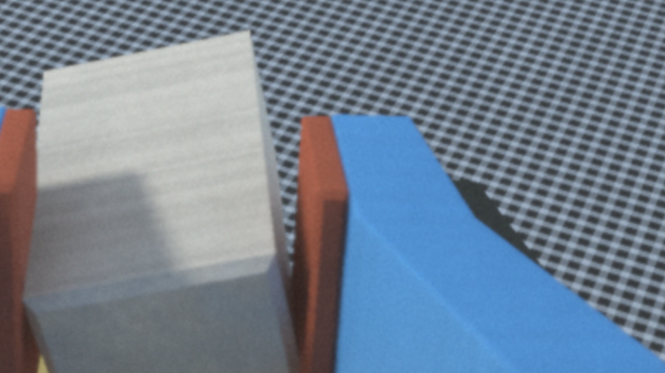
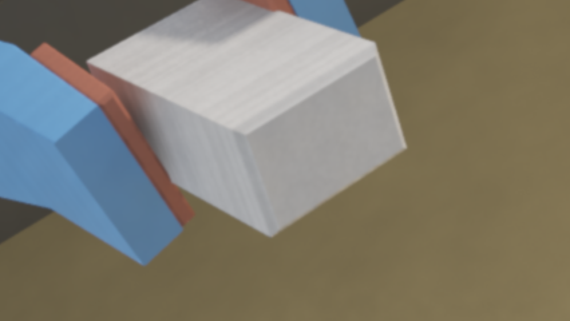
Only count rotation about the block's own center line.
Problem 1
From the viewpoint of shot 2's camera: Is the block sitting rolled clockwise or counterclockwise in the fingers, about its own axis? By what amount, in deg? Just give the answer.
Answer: Clockwise, 14°

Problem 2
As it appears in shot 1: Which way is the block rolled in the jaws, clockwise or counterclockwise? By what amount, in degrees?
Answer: Counterclockwise, 14°

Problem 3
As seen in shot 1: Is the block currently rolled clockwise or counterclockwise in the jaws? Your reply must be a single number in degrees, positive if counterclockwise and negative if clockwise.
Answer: 14
